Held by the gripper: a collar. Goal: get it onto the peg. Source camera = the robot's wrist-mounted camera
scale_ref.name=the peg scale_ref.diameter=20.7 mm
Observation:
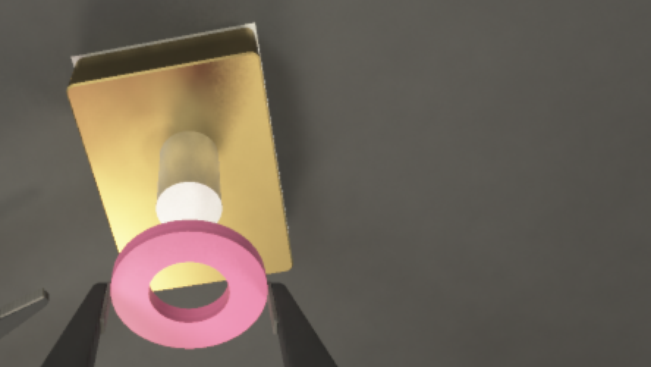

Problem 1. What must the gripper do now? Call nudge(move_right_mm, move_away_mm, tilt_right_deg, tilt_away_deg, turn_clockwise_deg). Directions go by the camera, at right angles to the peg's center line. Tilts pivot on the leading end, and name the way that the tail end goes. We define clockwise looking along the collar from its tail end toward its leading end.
nudge(0.0, 0.3, 0, 0, 0)
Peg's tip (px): (189,209)
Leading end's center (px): (189,279)
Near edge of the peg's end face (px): (189,182)
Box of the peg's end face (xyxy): [156, 182, 222, 235]
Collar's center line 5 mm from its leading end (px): (189,292)
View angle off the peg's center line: 37°
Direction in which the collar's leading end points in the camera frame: [-0.01, -0.49, 0.87]
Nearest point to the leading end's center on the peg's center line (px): (189,280)
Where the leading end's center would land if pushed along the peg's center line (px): (189,208)
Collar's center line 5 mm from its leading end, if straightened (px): (189,292)
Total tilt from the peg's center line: 0°
